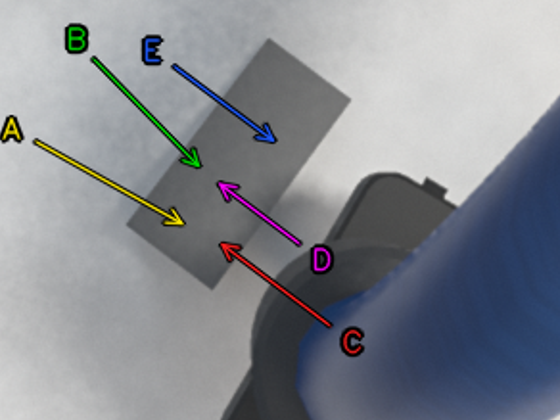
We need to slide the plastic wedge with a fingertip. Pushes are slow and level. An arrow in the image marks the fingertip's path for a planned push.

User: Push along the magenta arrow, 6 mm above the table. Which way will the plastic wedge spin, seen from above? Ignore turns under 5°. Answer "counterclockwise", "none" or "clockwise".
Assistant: none
